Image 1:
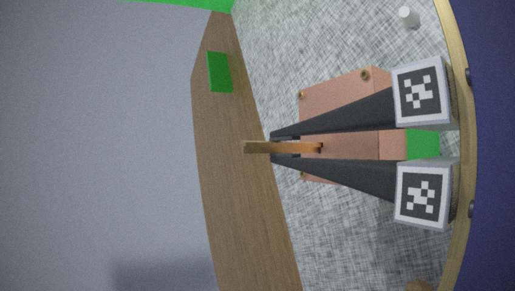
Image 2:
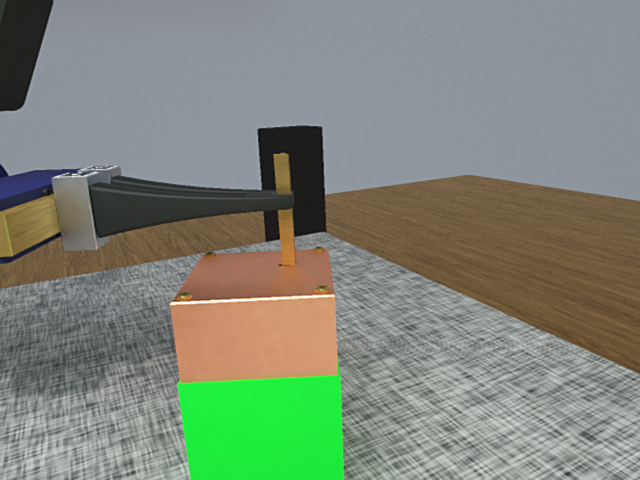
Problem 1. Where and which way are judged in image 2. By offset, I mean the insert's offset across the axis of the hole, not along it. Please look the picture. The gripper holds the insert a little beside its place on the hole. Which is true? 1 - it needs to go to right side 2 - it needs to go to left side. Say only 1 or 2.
2

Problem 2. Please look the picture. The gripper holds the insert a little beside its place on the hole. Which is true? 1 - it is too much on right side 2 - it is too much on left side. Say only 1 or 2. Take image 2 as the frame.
1

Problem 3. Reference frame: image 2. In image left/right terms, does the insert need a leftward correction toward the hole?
Yes

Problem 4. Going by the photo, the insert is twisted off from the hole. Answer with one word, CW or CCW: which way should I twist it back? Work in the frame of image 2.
CCW

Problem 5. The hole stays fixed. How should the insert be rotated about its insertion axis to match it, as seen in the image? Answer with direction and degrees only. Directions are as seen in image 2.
counterclockwise 11 degrees

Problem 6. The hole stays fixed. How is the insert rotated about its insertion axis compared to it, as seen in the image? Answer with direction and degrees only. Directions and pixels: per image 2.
clockwise 11 degrees
